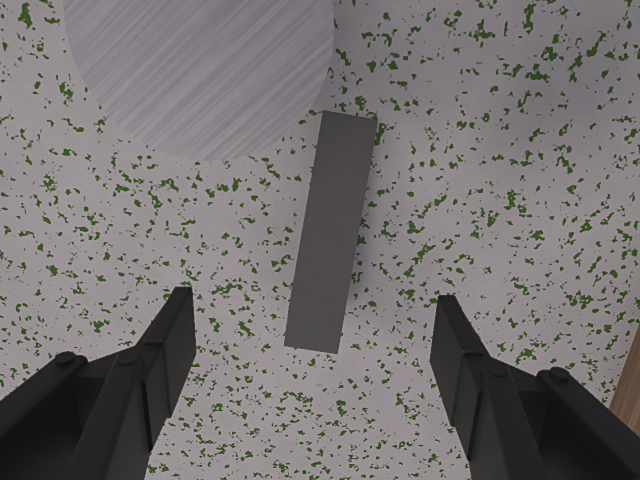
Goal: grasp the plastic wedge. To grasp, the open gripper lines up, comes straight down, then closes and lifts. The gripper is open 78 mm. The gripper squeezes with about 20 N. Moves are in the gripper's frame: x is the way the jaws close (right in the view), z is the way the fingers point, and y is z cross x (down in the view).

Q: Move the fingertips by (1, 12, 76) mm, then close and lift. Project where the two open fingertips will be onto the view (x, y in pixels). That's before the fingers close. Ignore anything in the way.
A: (236, 261) and (401, 266)

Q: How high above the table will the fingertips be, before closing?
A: 20 mm

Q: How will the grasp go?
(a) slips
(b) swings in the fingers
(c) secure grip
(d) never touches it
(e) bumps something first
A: c
